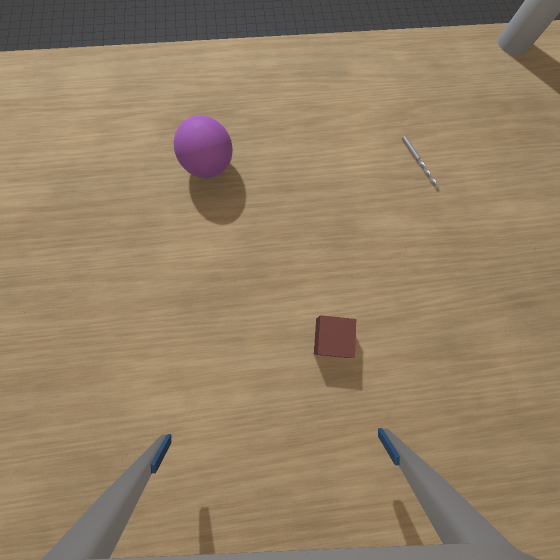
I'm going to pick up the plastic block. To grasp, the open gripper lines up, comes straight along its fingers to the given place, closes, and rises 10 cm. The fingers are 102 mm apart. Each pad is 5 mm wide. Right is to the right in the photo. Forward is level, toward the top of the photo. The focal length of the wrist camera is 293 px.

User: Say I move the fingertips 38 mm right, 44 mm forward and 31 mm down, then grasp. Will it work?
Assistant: Yes.

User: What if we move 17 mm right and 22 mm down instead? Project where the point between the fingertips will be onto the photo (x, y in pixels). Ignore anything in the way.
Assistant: [305, 425]

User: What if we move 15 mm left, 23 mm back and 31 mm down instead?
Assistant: [249, 464]
